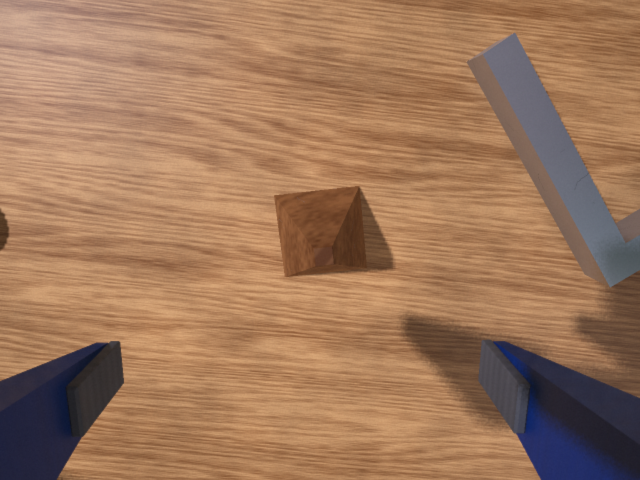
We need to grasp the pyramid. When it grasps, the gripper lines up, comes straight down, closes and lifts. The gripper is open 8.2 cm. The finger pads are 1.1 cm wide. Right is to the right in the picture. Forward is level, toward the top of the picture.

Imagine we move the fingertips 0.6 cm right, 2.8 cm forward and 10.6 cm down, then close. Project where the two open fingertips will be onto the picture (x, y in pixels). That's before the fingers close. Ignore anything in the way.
[227, 188] and [412, 188]

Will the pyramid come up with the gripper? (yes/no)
no
